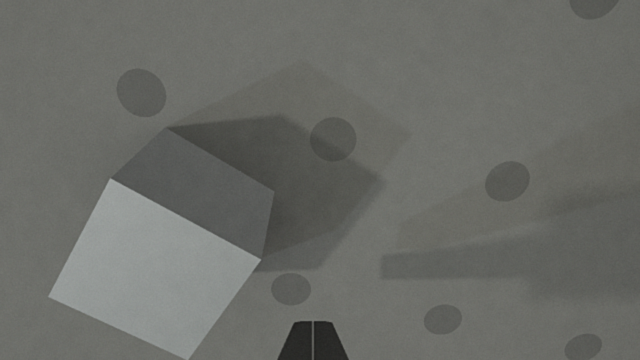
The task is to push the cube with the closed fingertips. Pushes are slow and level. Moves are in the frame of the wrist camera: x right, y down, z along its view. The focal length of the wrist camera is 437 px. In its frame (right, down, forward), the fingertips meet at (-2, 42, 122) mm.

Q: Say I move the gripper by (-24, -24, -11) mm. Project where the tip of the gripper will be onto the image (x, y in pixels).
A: (217, 253)

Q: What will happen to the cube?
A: It slides, and turns counterclockwise by about 20° (seen from above).

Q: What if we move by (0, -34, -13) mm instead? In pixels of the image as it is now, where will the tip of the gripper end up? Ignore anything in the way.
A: (313, 211)
